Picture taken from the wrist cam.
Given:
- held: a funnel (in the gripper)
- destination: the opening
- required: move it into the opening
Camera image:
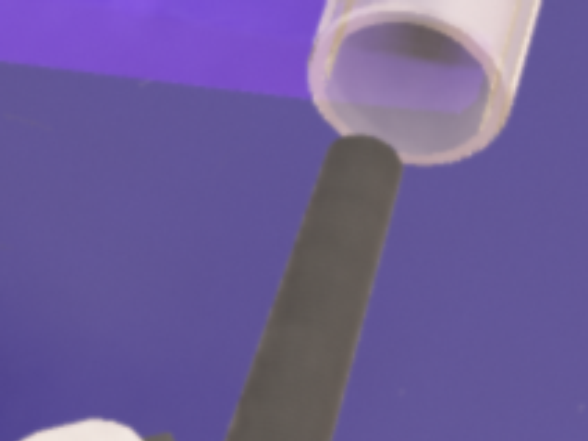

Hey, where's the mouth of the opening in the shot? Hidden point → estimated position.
[406, 91]
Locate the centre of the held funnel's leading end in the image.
[364, 163]
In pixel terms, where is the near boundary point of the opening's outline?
[427, 26]
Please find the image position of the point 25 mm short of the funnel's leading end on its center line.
[292, 395]
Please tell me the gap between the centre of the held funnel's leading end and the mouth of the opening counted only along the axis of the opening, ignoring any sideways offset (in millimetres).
7.9 mm
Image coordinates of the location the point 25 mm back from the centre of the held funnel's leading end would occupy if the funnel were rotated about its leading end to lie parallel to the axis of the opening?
[292, 394]
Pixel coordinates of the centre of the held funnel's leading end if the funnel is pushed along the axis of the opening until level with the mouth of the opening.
[385, 95]
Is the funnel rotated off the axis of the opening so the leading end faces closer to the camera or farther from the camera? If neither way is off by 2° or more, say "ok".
ok
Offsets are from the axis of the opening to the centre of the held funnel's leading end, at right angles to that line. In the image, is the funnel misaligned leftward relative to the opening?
Yes
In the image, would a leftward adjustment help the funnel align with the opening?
No
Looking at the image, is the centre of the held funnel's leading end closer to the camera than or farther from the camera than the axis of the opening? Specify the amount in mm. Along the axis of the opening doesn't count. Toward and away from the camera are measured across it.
Farther, 1.2 mm
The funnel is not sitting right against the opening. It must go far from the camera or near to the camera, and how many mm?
Near to the camera, by 1.2 mm.
